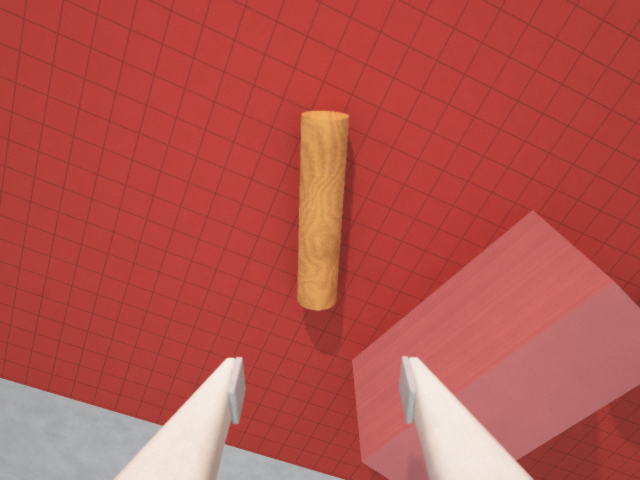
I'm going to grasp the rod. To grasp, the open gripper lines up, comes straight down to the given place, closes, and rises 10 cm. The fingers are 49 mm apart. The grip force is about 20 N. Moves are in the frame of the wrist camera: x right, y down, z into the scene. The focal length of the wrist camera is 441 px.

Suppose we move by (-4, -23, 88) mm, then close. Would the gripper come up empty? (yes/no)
no
